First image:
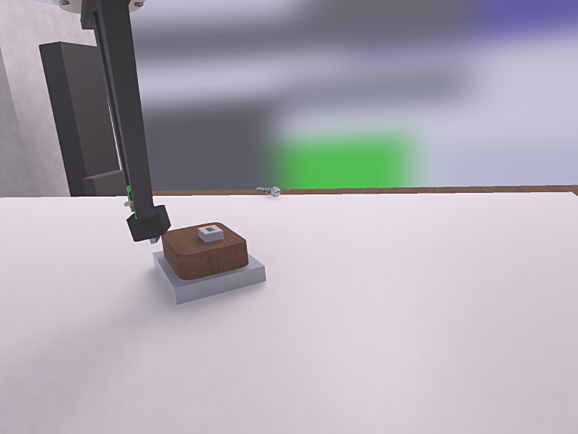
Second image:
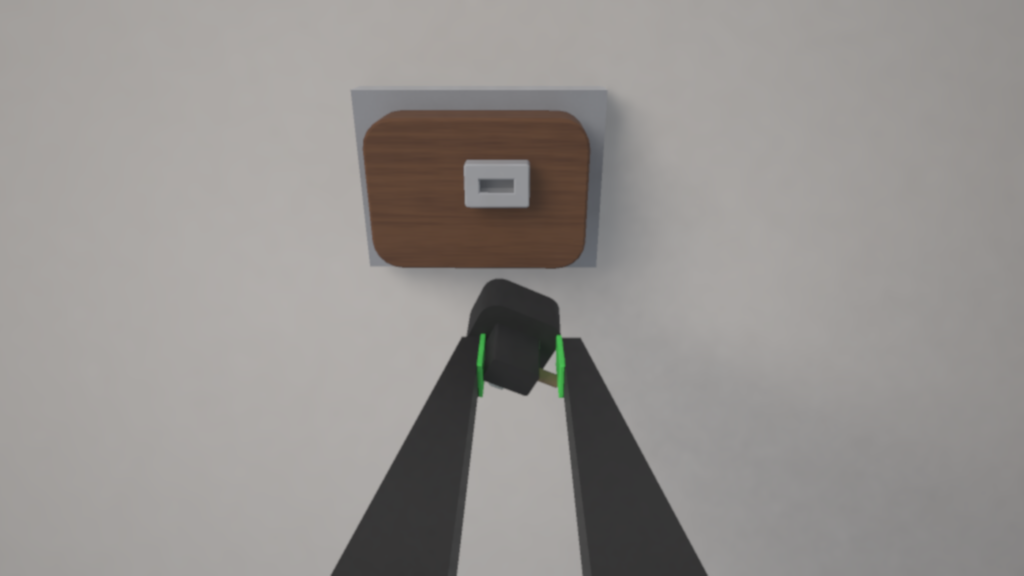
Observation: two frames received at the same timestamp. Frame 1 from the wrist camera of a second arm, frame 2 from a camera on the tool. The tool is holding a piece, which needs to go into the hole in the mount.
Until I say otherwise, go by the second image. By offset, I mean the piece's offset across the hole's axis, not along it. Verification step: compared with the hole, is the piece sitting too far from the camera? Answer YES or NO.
YES

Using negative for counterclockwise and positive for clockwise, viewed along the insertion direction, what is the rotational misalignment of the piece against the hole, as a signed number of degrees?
+25°

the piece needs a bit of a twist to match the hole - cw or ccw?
ccw

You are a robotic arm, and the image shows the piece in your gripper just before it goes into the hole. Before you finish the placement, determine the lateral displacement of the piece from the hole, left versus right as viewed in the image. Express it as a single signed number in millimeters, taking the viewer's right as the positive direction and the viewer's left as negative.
+7.6 mm

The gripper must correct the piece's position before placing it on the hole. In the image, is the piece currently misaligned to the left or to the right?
To the right

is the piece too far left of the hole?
no

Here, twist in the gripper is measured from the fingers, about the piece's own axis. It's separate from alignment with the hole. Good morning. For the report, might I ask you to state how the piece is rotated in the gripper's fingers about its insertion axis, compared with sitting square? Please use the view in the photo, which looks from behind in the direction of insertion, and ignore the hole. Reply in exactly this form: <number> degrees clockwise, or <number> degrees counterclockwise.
25 degrees clockwise

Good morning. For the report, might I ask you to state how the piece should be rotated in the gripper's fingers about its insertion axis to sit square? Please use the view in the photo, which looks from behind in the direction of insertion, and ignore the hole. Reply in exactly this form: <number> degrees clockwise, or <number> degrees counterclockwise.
25 degrees counterclockwise

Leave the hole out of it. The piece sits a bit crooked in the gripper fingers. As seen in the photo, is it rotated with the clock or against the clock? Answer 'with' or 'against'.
with

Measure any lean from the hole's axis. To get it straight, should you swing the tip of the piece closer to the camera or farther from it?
farther

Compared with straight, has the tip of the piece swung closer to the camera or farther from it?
closer
